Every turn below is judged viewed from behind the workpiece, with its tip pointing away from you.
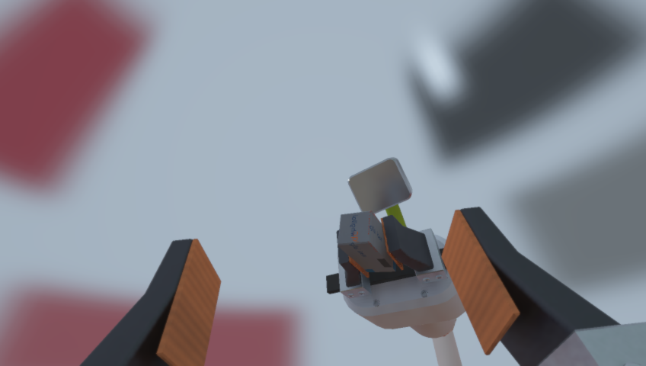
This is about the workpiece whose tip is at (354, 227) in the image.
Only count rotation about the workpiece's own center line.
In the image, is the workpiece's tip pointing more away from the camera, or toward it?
toward
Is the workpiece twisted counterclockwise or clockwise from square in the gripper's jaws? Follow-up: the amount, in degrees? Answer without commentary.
counterclockwise, 11 deg
